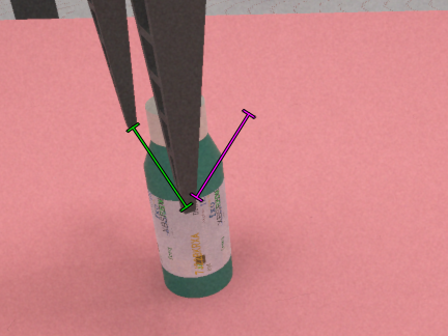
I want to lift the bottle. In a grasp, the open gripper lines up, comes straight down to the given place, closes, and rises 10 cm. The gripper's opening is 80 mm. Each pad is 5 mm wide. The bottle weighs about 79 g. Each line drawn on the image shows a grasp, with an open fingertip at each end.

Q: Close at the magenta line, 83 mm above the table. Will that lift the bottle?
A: No.
